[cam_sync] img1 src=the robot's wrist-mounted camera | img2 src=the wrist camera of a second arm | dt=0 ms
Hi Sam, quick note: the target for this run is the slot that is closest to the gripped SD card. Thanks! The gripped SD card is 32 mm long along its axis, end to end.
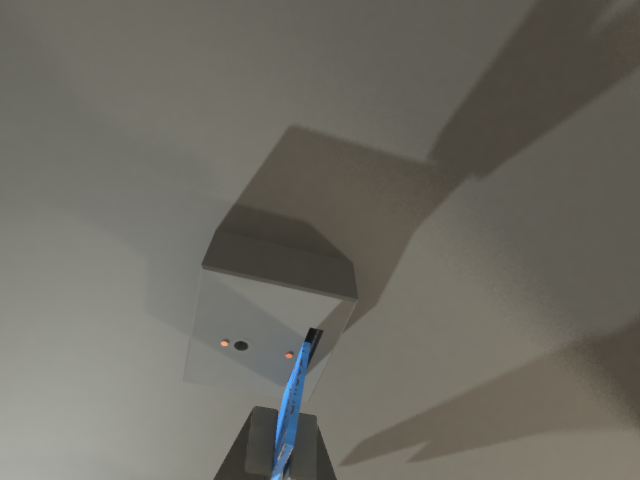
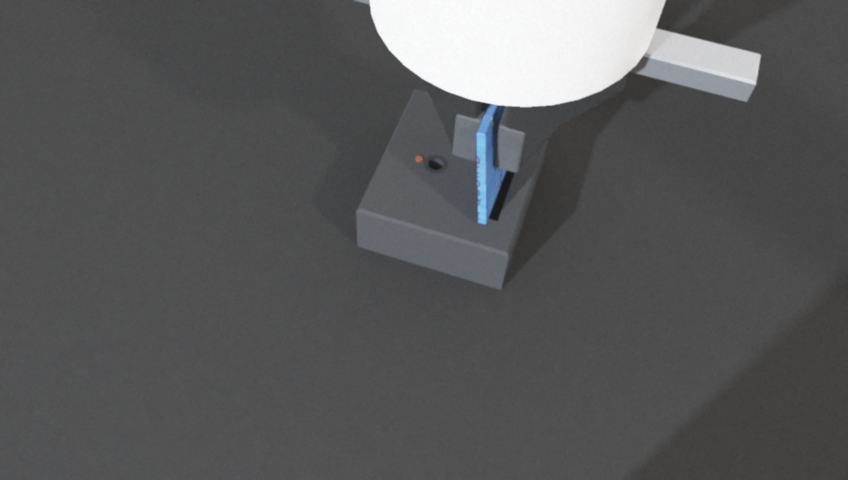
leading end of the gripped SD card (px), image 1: (296, 369)
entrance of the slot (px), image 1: (304, 357)
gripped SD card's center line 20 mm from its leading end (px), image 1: (285, 427)
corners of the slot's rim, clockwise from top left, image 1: (309, 327), (324, 330), (300, 384), (287, 382)
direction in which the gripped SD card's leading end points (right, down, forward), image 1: [0.09, -0.46, 0.88]
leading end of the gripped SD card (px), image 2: (494, 192)
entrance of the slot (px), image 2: (502, 183)
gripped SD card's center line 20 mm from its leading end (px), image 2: (494, 138)
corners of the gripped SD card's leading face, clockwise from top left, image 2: (502, 161), (509, 163), (486, 224), (478, 223)
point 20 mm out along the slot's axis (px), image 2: (512, 134)
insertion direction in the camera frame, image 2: [-0.04, 0.57, 0.82]
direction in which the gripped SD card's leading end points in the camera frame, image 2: [0.06, 0.65, 0.76]
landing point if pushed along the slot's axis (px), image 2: (493, 194)
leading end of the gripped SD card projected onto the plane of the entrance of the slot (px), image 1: (296, 366)
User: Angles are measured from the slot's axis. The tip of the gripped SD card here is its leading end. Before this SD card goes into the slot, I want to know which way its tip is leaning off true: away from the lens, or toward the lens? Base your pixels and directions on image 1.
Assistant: Away from the lens
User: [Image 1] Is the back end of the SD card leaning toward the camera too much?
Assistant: Yes
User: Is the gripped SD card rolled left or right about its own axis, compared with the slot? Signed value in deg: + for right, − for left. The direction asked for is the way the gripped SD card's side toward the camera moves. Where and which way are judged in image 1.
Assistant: 0
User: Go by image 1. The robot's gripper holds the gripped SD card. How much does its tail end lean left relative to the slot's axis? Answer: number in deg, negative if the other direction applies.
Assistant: 7
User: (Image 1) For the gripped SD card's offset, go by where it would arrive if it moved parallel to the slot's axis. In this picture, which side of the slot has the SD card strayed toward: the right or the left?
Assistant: It has strayed toward the left.
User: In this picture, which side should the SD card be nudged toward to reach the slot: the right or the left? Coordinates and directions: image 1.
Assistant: It should be nudged toward the right.
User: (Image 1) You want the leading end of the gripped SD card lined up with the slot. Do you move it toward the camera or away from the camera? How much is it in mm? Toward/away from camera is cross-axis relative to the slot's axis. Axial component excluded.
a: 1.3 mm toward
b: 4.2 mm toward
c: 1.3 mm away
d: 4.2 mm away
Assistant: b
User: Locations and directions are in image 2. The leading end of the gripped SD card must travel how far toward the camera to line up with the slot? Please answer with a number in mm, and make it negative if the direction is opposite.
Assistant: -4.4
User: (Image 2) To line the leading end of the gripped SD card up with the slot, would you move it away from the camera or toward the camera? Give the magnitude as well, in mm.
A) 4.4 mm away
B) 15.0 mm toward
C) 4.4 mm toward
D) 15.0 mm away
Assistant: A
